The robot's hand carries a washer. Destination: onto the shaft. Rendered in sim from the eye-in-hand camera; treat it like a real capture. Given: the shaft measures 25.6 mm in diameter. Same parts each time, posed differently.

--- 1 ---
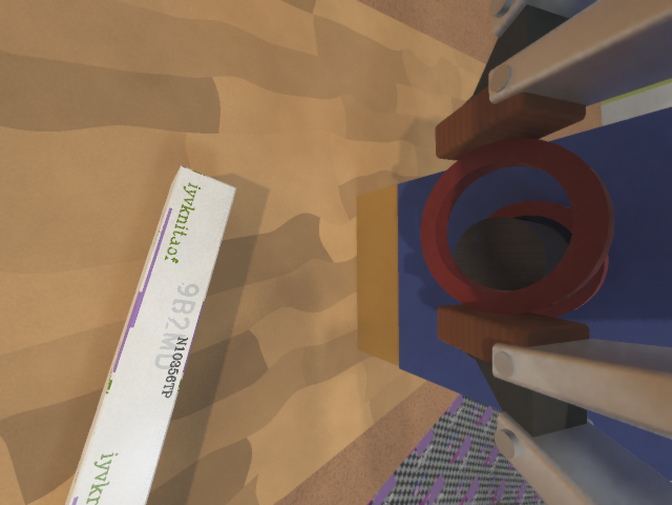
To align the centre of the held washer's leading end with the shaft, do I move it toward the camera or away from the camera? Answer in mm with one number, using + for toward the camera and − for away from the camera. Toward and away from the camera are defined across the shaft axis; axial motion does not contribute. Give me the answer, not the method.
-6

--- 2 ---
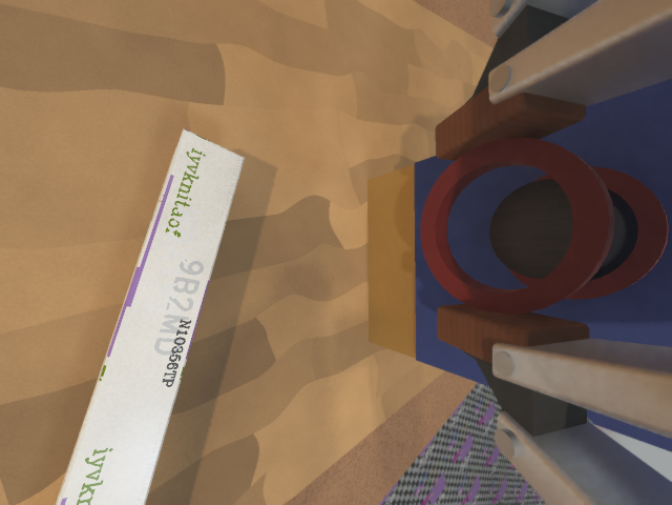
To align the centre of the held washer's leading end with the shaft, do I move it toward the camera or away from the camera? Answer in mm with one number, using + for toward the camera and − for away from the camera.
+5

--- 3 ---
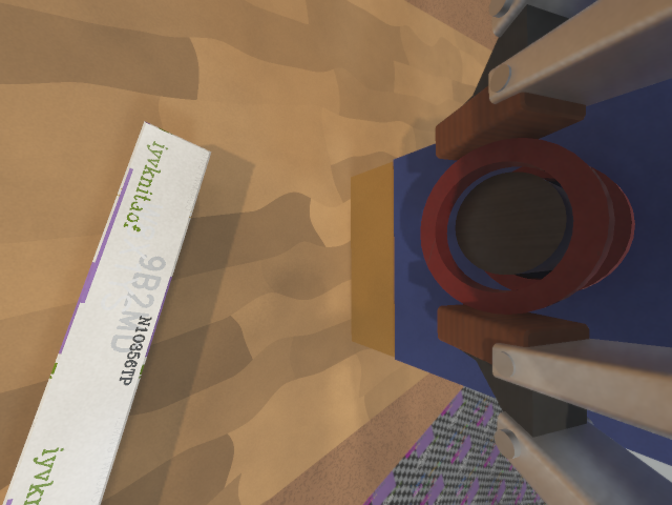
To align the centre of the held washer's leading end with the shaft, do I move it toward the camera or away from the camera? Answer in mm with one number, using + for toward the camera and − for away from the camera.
0

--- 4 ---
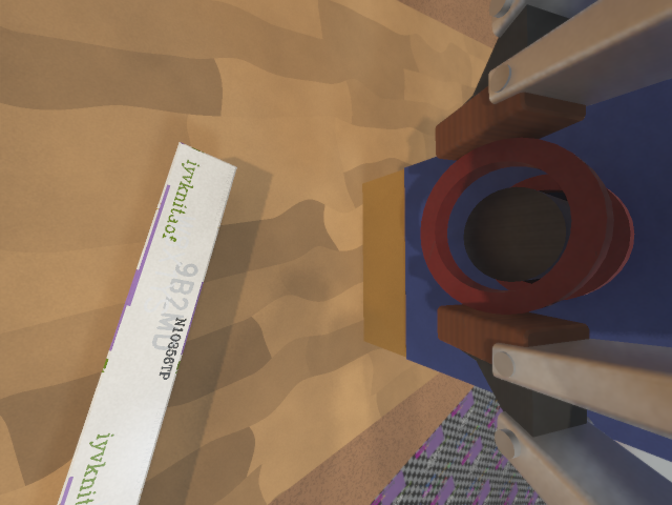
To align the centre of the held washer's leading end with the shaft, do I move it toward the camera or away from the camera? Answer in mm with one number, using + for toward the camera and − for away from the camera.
-2

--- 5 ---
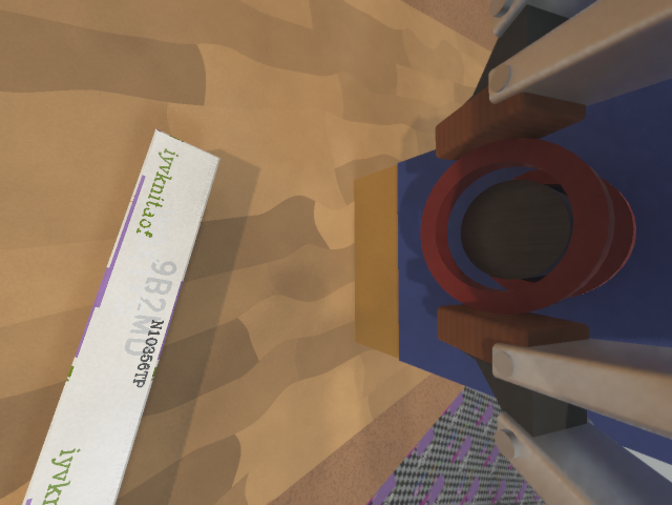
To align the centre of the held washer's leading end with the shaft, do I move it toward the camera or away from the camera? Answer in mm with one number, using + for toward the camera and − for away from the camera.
0

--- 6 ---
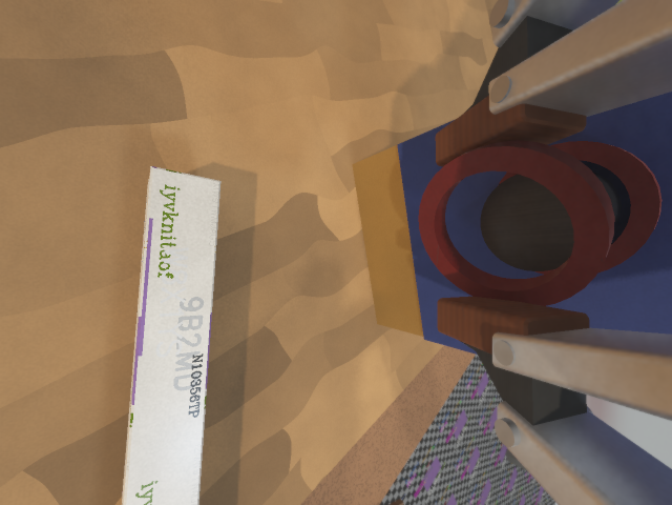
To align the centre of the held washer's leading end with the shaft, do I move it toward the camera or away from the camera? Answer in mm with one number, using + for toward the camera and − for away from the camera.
+4

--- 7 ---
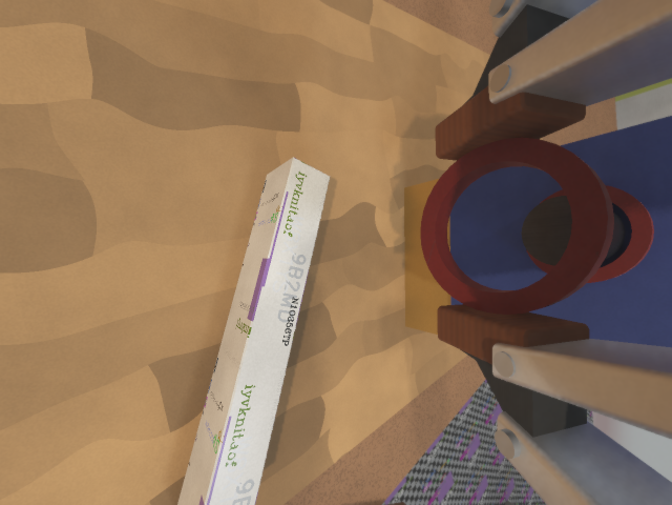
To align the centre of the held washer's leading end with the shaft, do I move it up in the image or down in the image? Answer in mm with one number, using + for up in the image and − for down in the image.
+2

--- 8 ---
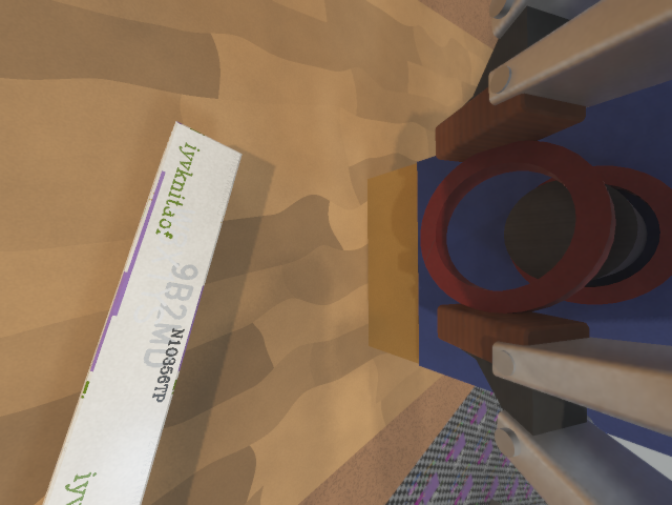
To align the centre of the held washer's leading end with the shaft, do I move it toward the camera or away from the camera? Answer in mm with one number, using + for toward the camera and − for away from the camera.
+10
